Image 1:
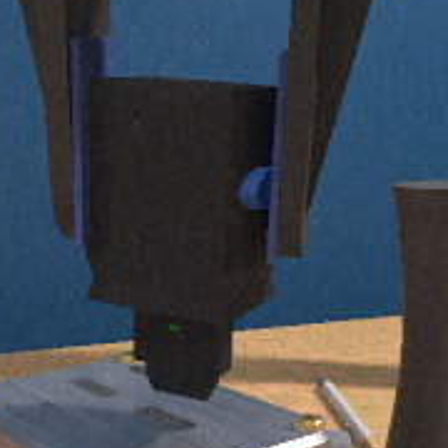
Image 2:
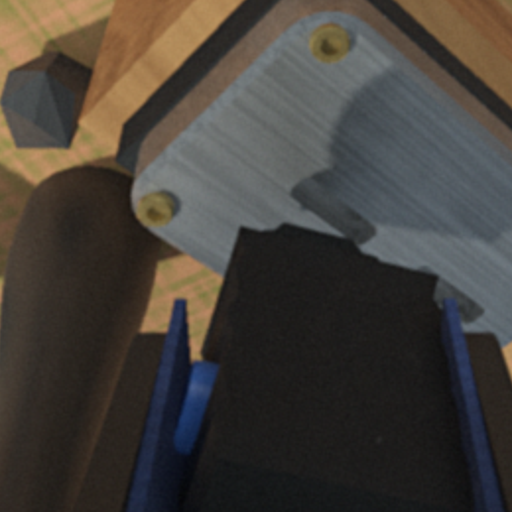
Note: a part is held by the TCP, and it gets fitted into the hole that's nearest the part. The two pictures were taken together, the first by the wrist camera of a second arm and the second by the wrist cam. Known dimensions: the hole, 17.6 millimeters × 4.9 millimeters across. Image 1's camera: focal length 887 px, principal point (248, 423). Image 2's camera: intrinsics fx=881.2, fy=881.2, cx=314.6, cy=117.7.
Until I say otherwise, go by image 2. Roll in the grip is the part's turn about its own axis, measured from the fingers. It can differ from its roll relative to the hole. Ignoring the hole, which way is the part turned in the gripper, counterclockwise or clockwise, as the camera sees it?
It's turned clockwise in the gripper.
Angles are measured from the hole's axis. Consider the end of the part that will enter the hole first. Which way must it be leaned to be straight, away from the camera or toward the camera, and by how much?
Toward the camera, 5°
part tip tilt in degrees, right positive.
4
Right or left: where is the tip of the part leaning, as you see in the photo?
right
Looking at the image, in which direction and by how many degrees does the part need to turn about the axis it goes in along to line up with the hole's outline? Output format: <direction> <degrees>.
clockwise 27
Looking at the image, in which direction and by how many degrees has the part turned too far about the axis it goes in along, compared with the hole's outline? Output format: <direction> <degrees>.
counterclockwise 27
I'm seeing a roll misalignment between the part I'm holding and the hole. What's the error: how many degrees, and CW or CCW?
27° CCW
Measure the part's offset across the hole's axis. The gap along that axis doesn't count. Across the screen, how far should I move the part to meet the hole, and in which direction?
3.5 mm to the right
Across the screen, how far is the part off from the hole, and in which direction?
3.5 mm to the left
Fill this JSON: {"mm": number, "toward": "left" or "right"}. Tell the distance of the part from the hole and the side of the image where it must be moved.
{"mm": 3.5, "toward": "right"}
